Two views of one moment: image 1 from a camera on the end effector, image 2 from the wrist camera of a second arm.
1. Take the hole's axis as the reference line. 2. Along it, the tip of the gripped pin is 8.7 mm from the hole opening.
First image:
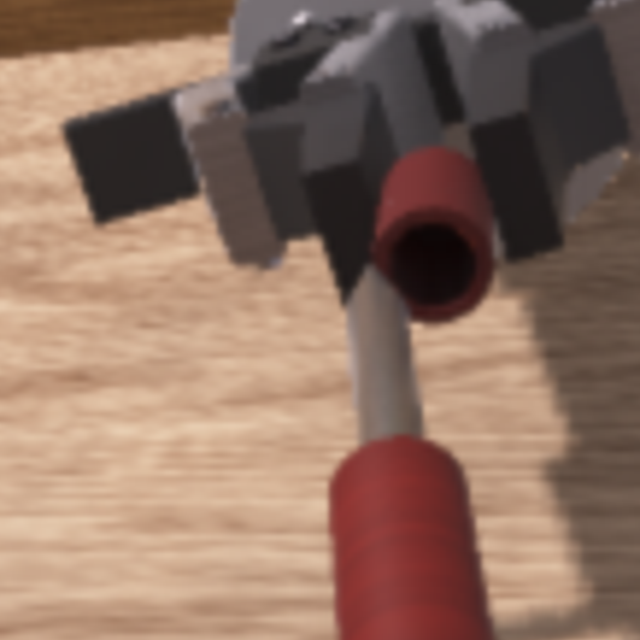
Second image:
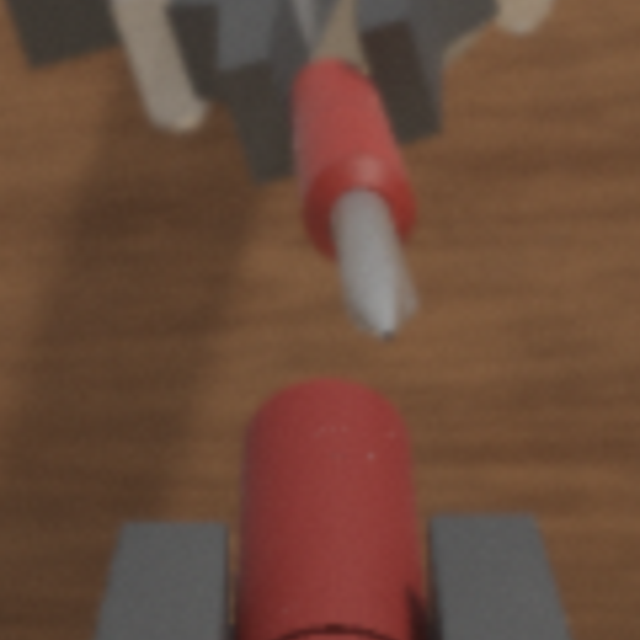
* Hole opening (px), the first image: (433, 266)
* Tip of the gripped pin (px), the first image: (370, 268)
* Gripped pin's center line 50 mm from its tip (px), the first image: (413, 613)
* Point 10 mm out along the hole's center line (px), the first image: (432, 296)
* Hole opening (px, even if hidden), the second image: (326, 450)
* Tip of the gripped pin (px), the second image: (387, 335)
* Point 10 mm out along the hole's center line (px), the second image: (324, 371)
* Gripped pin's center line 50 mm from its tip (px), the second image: (350, 177)
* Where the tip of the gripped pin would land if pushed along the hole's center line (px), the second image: (393, 403)
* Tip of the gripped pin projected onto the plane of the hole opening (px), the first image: (374, 243)

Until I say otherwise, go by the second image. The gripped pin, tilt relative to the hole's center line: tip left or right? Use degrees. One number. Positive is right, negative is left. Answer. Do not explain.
2

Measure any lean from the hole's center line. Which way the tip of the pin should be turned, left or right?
It should be turned to the left.

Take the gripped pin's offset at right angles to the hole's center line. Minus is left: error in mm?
4.9 mm

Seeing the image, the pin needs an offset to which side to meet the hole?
The left

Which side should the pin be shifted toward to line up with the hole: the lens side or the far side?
the far side

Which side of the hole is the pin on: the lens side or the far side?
the lens side

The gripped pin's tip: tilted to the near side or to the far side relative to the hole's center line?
Near side

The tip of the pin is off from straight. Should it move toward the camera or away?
away
